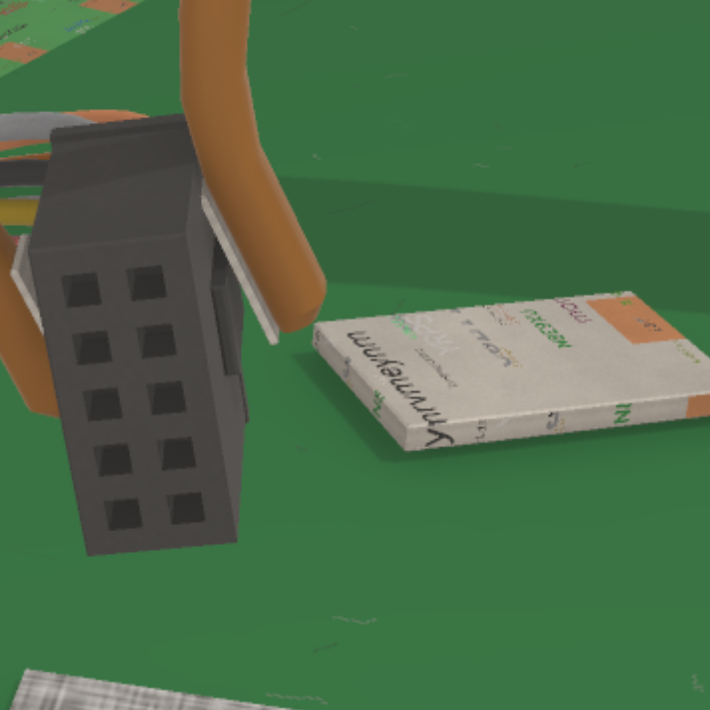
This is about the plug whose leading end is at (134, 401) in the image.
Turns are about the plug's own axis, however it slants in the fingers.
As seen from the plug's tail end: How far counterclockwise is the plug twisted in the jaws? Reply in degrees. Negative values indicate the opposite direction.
16

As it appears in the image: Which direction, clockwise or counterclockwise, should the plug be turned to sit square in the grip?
Counterclockwise

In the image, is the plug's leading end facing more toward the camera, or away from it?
Toward

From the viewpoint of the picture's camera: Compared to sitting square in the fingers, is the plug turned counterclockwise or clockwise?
Clockwise

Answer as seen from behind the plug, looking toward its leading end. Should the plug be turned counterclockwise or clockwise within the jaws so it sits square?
Clockwise
